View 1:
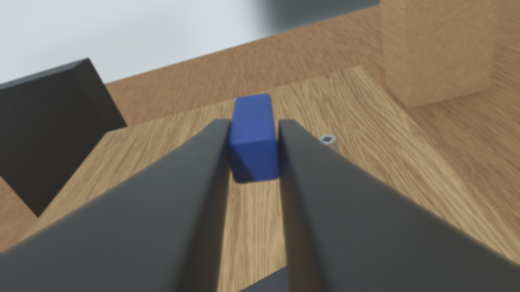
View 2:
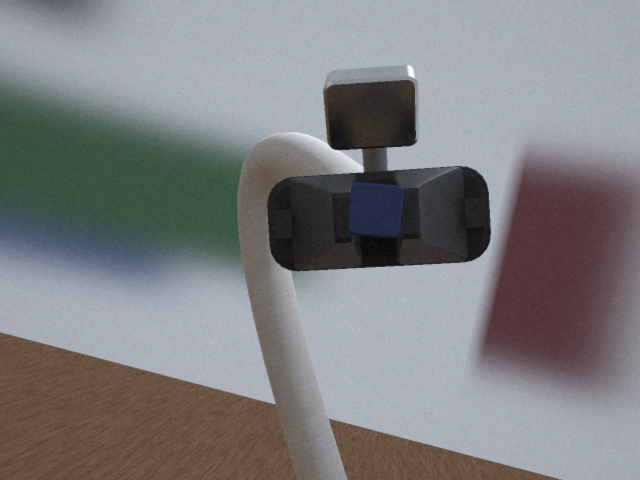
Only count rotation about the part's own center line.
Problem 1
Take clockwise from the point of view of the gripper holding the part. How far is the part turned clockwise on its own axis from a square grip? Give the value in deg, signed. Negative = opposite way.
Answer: -9

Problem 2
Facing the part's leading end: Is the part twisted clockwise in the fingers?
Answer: Yes

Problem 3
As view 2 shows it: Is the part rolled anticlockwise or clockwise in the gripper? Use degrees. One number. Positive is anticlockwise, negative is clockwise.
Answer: -9

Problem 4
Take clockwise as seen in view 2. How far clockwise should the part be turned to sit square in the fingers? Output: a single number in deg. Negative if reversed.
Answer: -9

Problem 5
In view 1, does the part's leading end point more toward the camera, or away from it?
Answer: Away
